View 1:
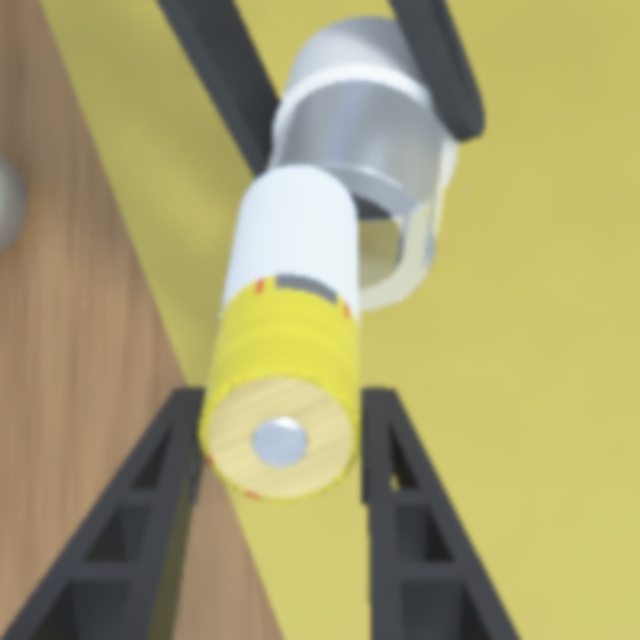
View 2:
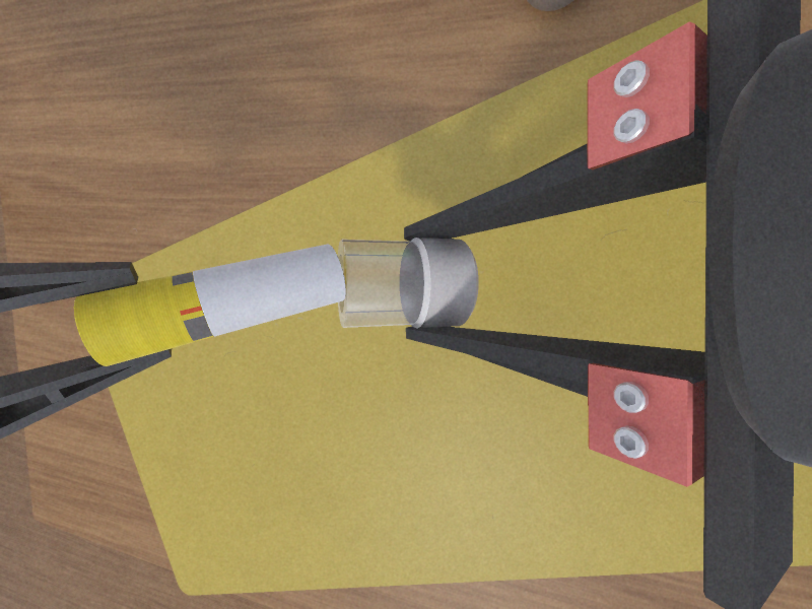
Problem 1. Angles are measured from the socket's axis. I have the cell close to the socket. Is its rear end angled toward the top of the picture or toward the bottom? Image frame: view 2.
Bottom
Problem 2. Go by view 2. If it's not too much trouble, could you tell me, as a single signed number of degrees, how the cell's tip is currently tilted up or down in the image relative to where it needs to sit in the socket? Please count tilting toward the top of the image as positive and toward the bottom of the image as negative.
+13°
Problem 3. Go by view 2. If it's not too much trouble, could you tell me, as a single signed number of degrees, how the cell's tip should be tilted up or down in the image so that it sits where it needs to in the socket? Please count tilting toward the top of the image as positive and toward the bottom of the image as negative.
-13°
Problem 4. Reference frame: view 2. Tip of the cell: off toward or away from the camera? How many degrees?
Away, 10°
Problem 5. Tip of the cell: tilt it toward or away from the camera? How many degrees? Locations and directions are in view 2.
Toward, 10°
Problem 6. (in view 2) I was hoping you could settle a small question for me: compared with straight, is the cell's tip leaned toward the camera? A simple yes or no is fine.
No
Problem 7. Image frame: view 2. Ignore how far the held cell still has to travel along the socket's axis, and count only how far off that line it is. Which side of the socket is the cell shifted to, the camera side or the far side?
The camera side, 9.1 mm.
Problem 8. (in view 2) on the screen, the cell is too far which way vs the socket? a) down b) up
b
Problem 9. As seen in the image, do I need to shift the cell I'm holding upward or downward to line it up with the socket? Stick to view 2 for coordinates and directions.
downward
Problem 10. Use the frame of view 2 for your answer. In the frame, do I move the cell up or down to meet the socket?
down
